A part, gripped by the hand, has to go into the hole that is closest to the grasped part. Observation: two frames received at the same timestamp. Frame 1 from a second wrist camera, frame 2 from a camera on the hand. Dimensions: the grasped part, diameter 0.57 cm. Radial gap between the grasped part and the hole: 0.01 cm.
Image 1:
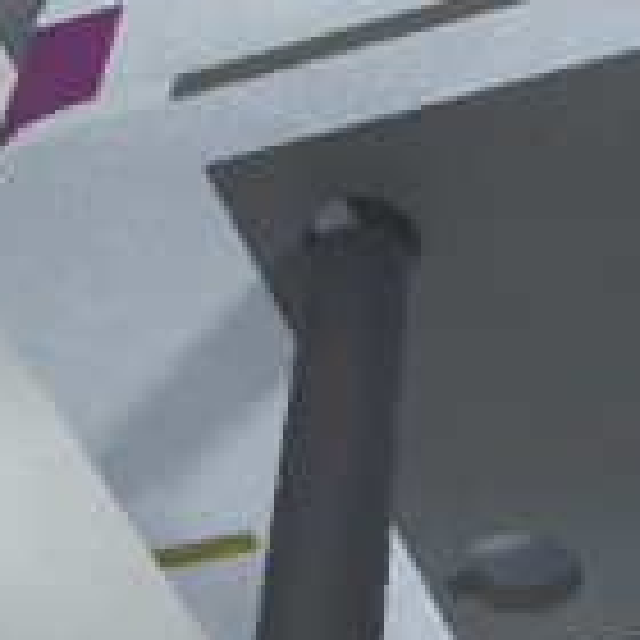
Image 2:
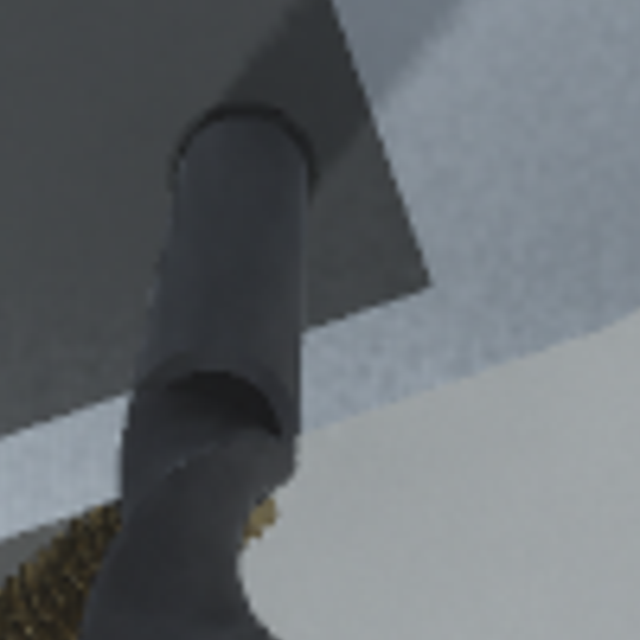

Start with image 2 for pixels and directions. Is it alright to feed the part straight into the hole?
Yes. It's lined up and straight, so push it straight in.
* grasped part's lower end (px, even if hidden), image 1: (360, 258)
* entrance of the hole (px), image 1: (362, 243)
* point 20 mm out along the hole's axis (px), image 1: (330, 513)
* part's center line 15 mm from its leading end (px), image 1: (338, 457)
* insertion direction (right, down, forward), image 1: [0.07, -0.68, 0.73]
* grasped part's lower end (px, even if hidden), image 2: (243, 178)
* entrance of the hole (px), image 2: (243, 173)
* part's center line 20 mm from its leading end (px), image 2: (225, 323)
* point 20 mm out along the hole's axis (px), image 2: (228, 317)
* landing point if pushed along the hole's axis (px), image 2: (243, 171)
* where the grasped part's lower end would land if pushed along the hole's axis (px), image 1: (362, 245)
